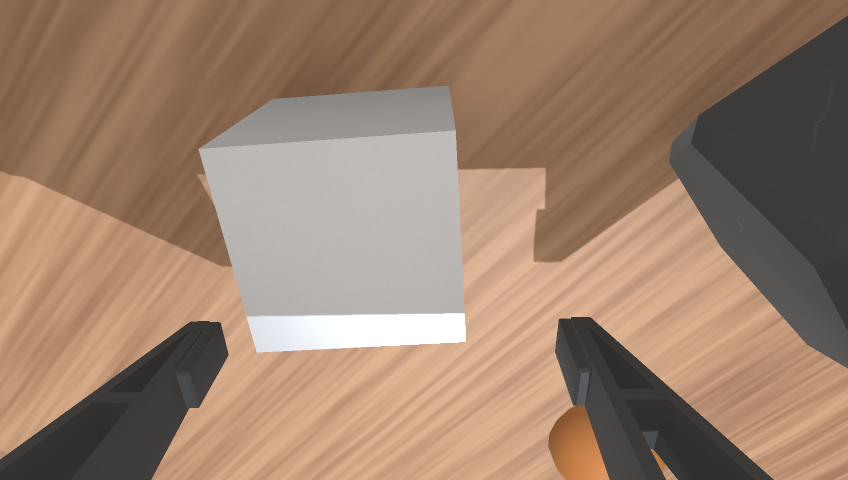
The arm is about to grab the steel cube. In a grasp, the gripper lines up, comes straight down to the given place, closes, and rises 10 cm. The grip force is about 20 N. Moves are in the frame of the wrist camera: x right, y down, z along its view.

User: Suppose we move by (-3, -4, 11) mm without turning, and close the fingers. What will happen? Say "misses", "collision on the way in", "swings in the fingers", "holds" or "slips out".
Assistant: misses

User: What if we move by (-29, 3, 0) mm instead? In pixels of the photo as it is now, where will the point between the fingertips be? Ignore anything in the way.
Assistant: (246, 350)

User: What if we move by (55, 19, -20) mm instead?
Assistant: (710, 475)

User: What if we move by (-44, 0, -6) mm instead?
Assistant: (158, 342)

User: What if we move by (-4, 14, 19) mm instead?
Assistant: (380, 380)

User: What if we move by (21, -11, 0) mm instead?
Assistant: (491, 284)
